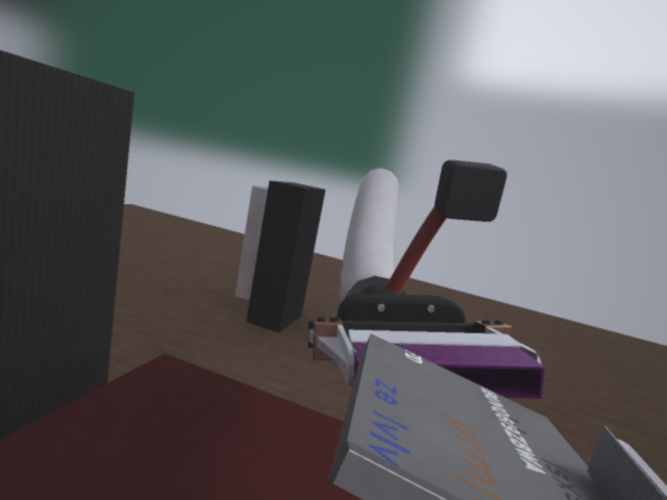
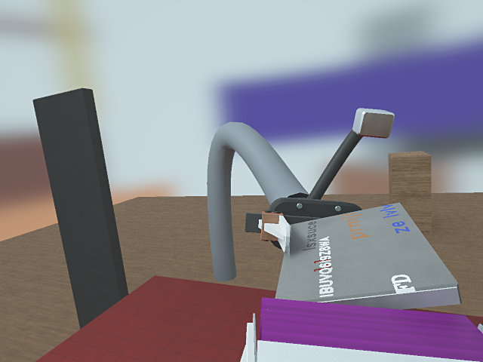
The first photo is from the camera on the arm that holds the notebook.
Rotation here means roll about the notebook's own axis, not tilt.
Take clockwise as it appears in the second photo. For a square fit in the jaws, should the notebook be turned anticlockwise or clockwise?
Clockwise

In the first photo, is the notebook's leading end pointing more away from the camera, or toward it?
Away

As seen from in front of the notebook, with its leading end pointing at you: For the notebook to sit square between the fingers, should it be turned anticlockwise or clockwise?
Clockwise

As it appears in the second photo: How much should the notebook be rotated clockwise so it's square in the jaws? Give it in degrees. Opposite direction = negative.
22
